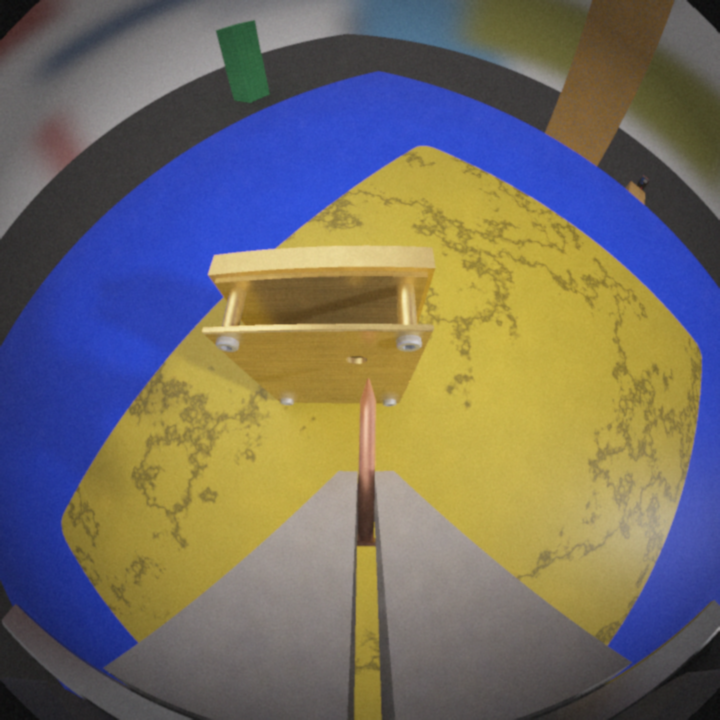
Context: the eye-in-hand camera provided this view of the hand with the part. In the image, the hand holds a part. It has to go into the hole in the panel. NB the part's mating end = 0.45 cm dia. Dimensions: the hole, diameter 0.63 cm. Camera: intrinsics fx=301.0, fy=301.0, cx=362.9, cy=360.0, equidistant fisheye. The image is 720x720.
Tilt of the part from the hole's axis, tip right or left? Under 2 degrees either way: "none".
none
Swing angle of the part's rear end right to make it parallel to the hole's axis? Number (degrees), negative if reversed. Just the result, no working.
1
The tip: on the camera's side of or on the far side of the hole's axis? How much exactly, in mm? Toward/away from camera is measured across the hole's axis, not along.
Far side, 1.3 mm
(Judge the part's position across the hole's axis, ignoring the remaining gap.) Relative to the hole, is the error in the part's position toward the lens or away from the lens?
Away from the lens
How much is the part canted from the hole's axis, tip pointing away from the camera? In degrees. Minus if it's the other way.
4
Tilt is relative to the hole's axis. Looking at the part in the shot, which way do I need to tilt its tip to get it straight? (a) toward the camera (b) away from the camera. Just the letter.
a
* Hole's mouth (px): [356, 359]
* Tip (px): [368, 378]
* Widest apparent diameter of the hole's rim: 21 px
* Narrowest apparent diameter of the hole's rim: 8 px
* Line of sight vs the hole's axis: 69 degrees
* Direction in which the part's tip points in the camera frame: [0.02, -0.91, 0.42]
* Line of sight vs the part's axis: 68 degrees
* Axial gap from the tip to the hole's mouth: 5.5 mm
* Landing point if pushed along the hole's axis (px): [368, 361]
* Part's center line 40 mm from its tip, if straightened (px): [368, 518]
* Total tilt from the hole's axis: 4 degrees
